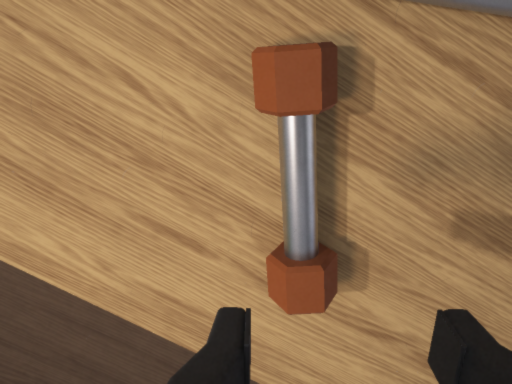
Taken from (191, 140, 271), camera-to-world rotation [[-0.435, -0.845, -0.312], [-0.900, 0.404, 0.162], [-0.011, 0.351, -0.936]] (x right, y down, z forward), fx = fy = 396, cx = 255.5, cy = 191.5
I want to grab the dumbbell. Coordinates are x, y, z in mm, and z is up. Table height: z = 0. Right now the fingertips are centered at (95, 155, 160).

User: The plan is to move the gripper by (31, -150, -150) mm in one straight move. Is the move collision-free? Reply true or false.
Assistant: true

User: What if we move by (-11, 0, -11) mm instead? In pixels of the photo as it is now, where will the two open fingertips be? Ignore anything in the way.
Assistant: (263, 335) and (428, 337)

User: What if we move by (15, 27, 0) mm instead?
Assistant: (162, 330) and (343, 331)

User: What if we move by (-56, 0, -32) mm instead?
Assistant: (305, 375) and (439, 376)
